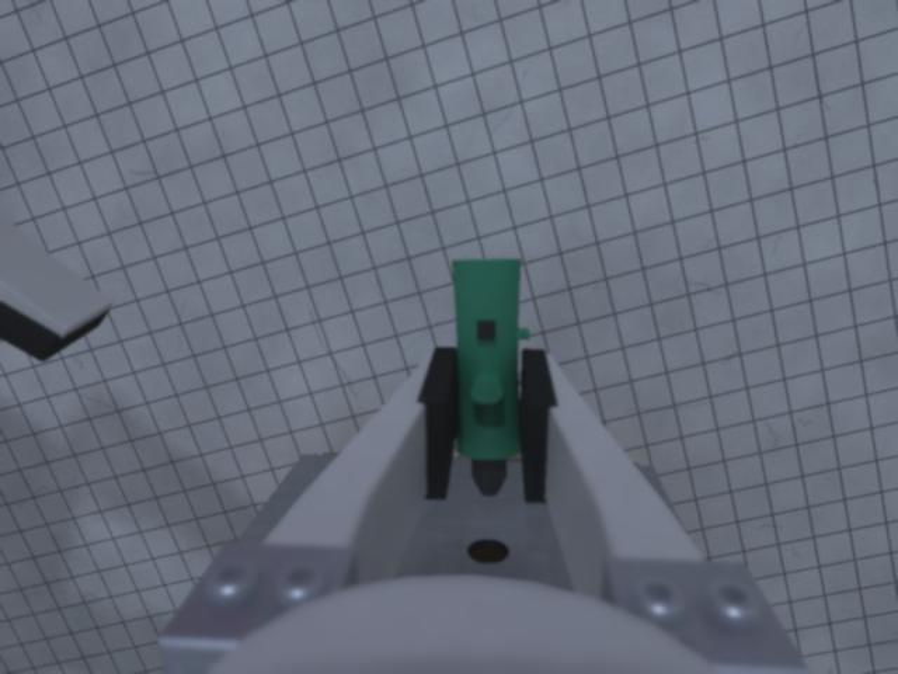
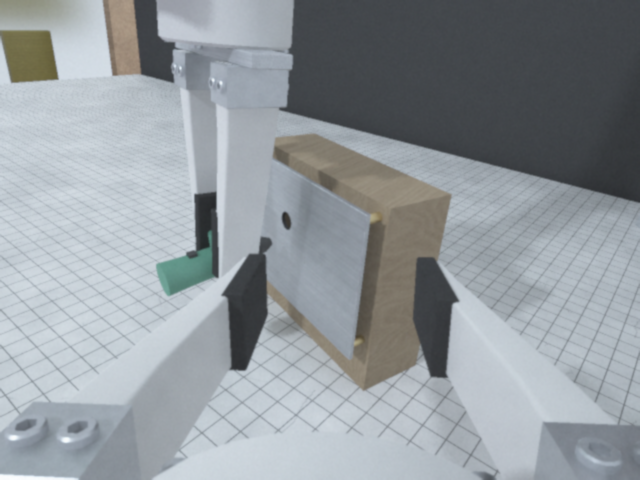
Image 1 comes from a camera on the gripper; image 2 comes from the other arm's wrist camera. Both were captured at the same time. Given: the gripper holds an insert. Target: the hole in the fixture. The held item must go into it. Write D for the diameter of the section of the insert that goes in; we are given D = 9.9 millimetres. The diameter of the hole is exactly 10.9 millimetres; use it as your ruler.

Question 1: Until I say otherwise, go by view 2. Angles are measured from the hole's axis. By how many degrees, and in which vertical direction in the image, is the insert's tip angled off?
6° up

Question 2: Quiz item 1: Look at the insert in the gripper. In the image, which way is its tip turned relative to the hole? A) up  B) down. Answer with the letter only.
A

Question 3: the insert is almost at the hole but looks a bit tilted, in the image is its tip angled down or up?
its tip is angled up.

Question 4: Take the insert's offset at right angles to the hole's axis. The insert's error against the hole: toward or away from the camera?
Away

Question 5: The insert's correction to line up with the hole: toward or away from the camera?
Toward

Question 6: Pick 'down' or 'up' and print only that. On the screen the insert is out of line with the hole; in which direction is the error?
down

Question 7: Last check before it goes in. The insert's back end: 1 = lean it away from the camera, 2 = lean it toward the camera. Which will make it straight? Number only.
2

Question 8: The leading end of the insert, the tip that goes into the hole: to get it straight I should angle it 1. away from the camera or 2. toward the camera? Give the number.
1
